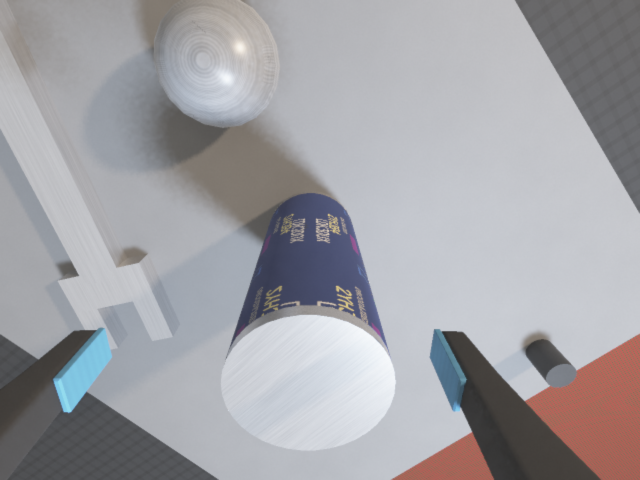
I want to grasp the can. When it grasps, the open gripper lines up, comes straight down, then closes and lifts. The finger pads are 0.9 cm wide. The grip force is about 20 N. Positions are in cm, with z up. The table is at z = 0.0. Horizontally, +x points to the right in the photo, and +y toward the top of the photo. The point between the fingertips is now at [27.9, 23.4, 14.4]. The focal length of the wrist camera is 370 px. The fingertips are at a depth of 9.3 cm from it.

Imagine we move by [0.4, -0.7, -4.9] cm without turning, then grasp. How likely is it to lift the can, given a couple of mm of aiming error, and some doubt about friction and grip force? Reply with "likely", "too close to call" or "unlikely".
too close to call

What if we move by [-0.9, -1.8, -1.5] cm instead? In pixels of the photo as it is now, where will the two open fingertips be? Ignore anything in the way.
[118, 360] and [382, 360]

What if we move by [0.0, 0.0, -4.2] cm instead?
[169, 266] and [396, 268]
